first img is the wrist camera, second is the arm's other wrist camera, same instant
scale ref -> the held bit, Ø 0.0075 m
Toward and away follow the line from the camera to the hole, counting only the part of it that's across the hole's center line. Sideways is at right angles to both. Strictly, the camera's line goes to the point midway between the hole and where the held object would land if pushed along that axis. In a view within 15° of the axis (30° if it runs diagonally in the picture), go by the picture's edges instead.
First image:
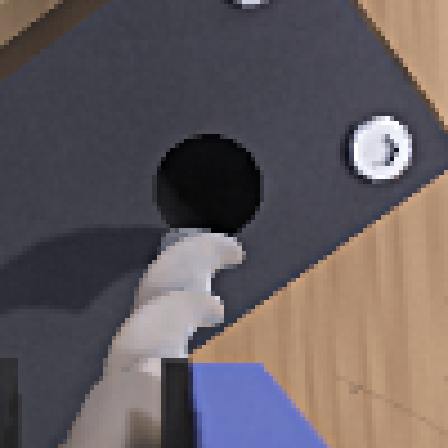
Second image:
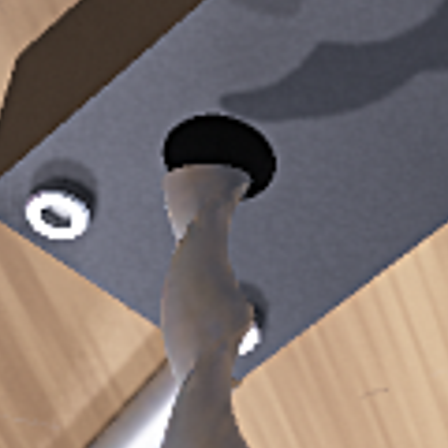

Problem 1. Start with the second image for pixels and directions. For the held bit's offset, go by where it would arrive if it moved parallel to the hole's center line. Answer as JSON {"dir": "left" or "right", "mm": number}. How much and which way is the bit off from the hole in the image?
{"dir": "left", "mm": 0.7}
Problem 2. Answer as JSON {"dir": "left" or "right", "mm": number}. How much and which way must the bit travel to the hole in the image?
{"dir": "right", "mm": 0.7}
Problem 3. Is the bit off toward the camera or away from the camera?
toward the camera
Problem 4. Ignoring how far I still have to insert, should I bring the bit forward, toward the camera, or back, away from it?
I should bring it back.
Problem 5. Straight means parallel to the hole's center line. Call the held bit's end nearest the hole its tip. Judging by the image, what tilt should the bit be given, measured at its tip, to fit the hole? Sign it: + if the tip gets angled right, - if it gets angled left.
6.4°
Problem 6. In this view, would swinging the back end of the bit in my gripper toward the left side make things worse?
No
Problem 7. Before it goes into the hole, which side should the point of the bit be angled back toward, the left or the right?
It should be angled back toward the right.
